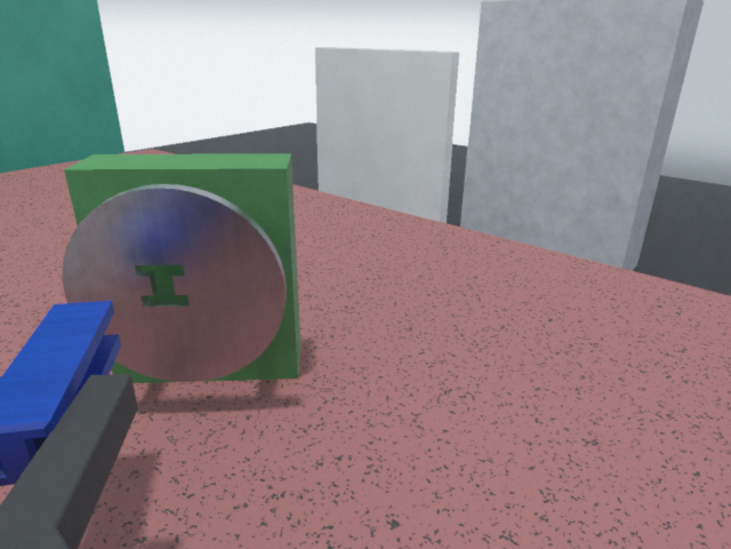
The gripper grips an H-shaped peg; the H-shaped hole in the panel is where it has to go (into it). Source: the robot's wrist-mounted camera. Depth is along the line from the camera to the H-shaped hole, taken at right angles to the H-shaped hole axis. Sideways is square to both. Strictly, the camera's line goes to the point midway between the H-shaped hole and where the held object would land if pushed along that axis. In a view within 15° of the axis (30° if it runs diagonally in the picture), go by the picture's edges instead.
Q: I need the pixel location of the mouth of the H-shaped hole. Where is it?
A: (162,286)
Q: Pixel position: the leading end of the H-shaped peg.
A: (89,323)
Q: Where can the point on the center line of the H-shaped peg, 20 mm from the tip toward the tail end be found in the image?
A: (66,366)
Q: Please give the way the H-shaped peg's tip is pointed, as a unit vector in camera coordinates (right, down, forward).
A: [-0.20, -0.41, 0.89]
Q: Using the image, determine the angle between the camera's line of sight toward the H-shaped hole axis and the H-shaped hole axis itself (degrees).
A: 31
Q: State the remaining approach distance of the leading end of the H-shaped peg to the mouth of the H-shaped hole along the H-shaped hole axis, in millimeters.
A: 21 mm
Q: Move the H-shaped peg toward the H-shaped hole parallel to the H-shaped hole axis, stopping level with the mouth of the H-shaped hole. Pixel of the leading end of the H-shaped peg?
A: (118,288)
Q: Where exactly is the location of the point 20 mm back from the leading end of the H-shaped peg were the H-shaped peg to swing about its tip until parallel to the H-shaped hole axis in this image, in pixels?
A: (53,367)
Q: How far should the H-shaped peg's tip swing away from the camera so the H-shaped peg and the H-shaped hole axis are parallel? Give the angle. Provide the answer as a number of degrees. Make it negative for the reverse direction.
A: -5
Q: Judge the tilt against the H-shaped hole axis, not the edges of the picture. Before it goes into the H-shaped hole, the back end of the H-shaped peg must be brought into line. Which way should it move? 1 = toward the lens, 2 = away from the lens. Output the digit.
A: 2
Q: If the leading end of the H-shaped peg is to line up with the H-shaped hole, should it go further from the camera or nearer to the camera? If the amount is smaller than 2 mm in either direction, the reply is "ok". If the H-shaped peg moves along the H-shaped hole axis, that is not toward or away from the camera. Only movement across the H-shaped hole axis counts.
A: nearer
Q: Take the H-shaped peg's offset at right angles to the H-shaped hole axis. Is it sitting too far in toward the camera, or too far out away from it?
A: Too far out away from it
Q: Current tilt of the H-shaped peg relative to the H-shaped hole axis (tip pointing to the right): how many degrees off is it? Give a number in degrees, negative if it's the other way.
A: -6
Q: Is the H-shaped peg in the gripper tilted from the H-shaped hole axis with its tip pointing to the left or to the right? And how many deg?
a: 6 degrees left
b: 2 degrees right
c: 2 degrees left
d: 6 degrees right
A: a
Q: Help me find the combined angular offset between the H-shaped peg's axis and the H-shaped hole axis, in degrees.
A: 8
